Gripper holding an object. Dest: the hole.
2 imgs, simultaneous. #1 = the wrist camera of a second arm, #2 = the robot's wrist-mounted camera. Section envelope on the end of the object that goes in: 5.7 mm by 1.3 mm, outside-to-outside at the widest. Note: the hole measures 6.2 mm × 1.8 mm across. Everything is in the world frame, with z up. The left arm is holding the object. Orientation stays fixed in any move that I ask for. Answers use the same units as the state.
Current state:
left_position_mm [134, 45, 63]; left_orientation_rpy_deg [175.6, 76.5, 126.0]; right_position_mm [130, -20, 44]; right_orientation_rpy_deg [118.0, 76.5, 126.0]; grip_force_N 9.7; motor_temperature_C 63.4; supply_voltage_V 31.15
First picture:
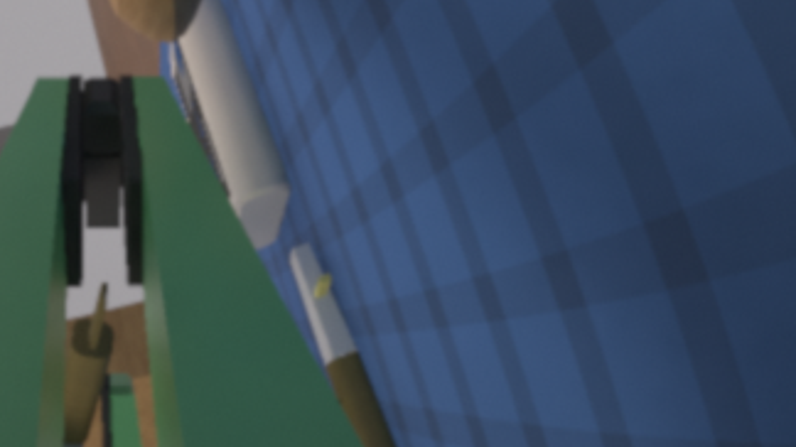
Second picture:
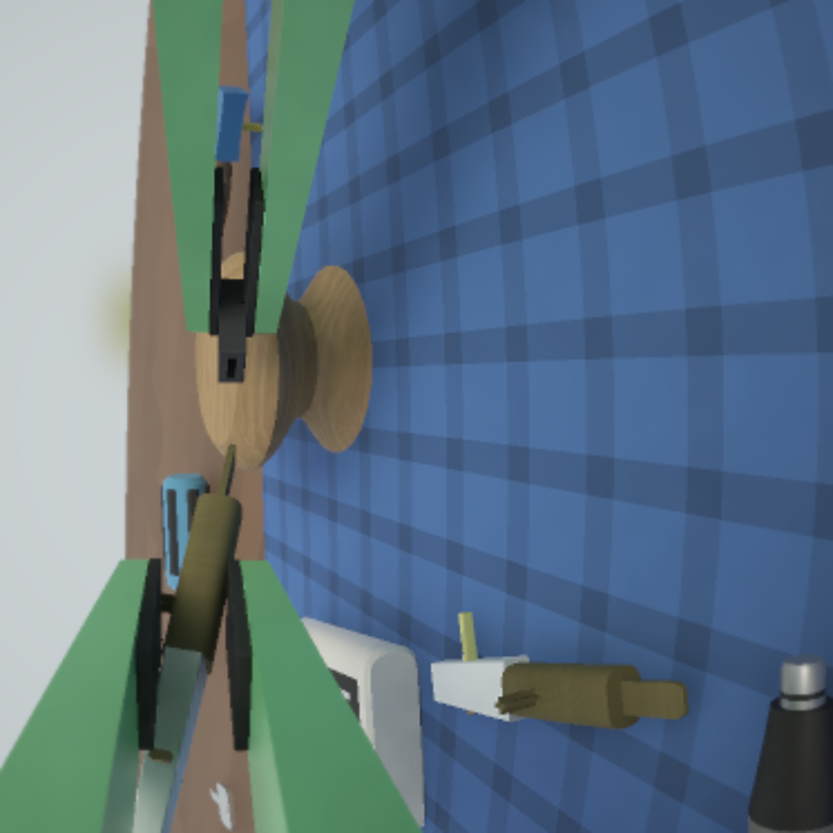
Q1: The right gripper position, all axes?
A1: [130, -20, 44]
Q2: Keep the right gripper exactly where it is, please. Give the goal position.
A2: [130, -20, 44]
